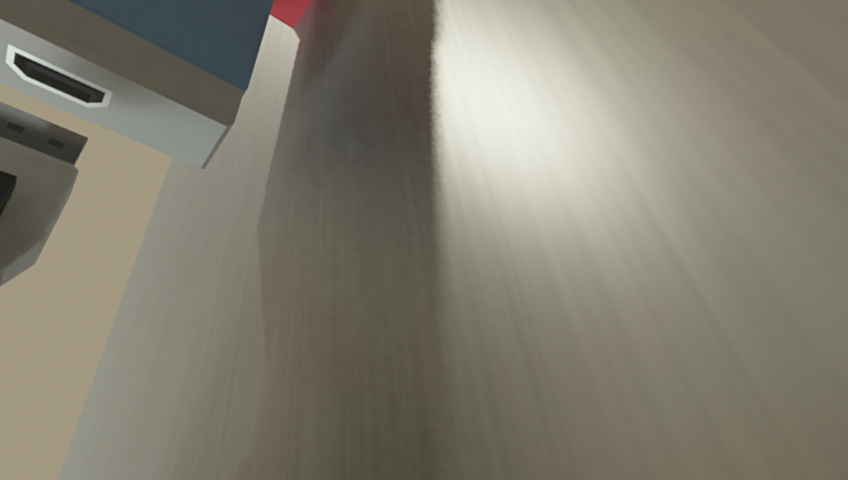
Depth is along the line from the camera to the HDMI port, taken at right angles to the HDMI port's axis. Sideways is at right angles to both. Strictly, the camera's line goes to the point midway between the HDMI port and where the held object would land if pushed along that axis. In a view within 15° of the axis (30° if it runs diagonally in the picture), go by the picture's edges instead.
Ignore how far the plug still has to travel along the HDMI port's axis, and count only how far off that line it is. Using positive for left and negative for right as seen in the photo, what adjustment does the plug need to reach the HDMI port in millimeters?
+1.5 mm

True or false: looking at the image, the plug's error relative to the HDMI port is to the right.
True

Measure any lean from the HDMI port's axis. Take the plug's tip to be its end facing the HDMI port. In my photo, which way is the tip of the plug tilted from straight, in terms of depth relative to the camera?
Away from the camera

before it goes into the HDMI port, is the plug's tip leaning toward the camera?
no

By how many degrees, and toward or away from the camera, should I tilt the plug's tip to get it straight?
2 degrees, toward the camera.

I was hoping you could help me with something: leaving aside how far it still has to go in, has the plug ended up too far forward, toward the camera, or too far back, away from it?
back

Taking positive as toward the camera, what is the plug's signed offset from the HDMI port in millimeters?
-4.6 mm

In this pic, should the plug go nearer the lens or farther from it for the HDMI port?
Nearer
